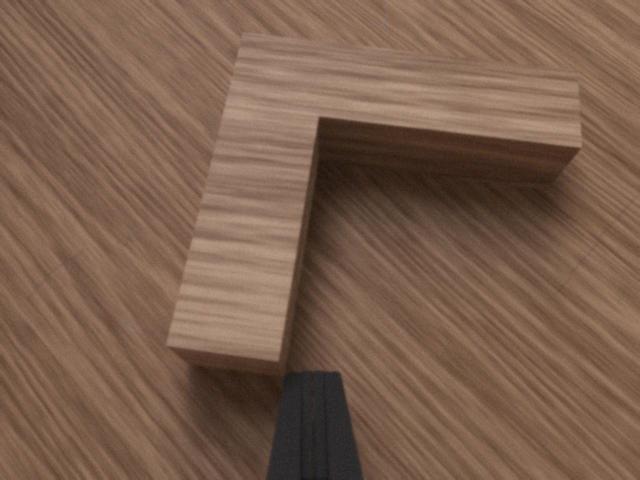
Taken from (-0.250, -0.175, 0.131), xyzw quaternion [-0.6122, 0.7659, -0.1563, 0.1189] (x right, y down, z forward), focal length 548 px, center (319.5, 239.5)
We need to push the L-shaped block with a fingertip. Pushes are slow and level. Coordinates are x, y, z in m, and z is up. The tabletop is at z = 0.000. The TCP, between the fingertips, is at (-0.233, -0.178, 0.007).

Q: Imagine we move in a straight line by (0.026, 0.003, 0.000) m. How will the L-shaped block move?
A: It slides, and turns clockwise by about 10° (seen from above).

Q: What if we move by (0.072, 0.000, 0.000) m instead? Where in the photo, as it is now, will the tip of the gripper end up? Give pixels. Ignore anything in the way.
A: (255, 117)

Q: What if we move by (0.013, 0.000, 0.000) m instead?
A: (301, 327)
